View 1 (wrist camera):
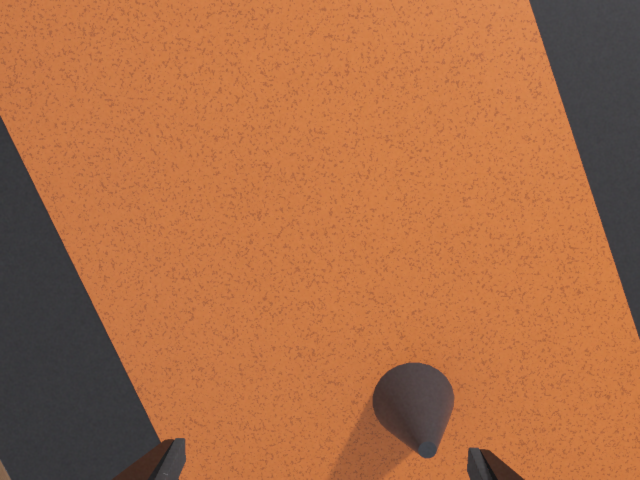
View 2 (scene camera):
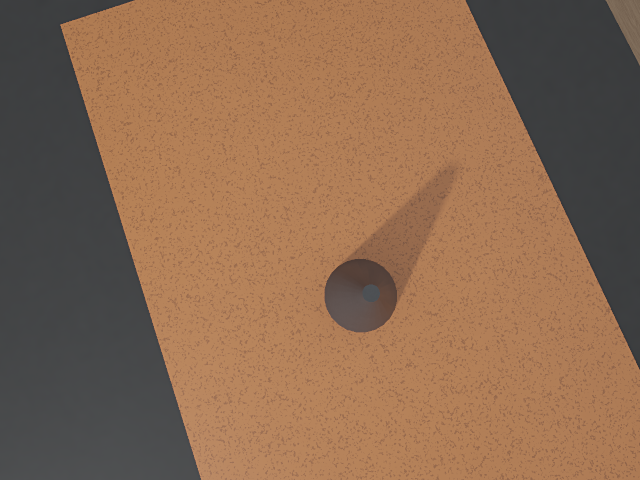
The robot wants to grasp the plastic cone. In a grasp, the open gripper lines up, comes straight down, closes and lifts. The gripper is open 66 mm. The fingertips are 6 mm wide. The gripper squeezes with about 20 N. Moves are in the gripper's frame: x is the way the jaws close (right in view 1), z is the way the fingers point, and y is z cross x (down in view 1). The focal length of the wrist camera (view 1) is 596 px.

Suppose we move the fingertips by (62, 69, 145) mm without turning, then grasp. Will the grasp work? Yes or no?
Yes

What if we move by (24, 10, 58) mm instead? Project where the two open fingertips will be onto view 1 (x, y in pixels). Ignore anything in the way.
(300, 385) and (498, 391)

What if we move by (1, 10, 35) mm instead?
(218, 418) and (442, 425)

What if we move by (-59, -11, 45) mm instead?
(29, 332) and (242, 338)
